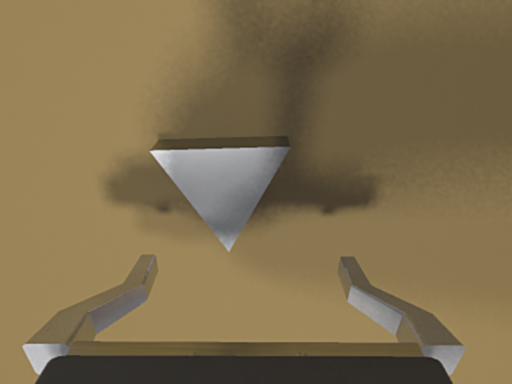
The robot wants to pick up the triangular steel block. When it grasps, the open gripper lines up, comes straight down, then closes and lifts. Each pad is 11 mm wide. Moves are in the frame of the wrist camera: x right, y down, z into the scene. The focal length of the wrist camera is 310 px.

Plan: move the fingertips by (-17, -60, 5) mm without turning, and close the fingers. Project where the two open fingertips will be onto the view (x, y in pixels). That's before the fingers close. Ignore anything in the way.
(125, 140) and (301, 143)

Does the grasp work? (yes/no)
yes

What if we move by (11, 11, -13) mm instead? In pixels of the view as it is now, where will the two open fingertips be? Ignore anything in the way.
(173, 296) and (372, 297)

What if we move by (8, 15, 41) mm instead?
(191, 271) and (333, 273)

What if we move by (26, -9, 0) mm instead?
(210, 245) and (391, 247)

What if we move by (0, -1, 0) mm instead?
(158, 260) and (339, 262)
